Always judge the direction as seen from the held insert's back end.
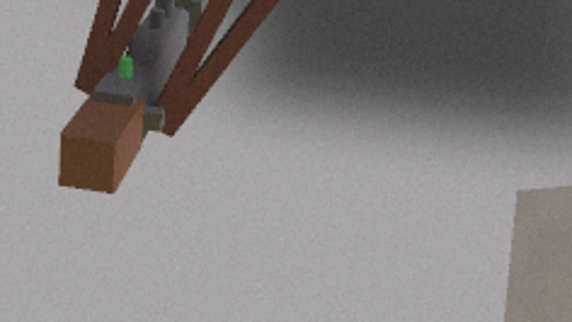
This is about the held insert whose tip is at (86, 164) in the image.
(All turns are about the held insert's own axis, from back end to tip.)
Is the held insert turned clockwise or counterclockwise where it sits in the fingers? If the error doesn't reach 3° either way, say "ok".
Clockwise
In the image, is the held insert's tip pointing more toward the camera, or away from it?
Toward
